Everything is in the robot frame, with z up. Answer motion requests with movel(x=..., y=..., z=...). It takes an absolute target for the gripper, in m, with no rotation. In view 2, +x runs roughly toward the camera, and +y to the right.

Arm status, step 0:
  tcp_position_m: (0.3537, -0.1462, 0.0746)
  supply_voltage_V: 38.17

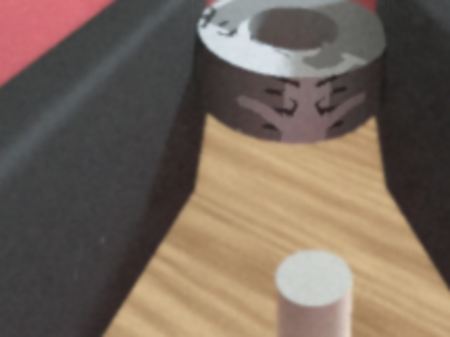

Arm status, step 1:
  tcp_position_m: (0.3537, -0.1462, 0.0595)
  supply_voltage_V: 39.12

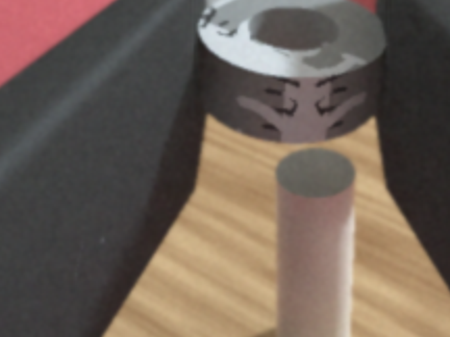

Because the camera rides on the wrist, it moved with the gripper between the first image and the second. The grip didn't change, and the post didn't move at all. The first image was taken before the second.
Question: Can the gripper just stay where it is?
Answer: movel(x=0.3537, y=-0.1462, z=0.0595)
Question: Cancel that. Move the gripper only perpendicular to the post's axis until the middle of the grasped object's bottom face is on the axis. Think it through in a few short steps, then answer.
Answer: Now at (0.3537, -0.1462, 0.0595)
Move by (0.0015, 0.0030, 0.0000)
x: 0.3537 + 0.0015 = 0.3552
y: -0.1462 + 0.0030 = -0.1432
z: 0.0595 + 0.0000 = 0.0595
=> movel(x=0.3552, y=-0.1432, z=0.0595)
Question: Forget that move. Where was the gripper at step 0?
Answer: (0.3537, -0.1462, 0.0746)
